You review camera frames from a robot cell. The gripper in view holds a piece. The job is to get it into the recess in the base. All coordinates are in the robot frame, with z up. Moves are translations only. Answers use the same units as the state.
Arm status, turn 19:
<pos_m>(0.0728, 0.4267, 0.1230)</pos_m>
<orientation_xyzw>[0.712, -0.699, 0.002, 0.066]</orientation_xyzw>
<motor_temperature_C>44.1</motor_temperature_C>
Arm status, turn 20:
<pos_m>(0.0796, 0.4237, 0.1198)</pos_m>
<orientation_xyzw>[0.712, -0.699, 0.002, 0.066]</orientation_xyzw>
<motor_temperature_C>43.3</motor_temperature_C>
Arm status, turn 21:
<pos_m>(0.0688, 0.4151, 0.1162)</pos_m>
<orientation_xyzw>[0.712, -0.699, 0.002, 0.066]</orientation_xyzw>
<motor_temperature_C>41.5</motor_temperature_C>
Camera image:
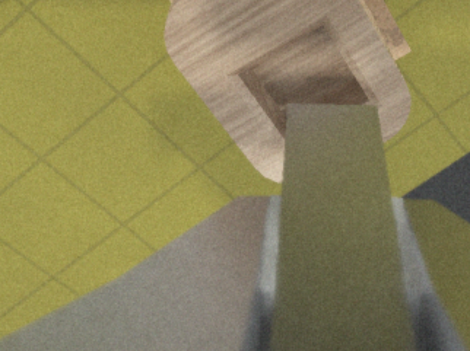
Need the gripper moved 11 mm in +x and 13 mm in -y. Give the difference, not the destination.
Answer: (0.0110, -0.0130, 0.0000)
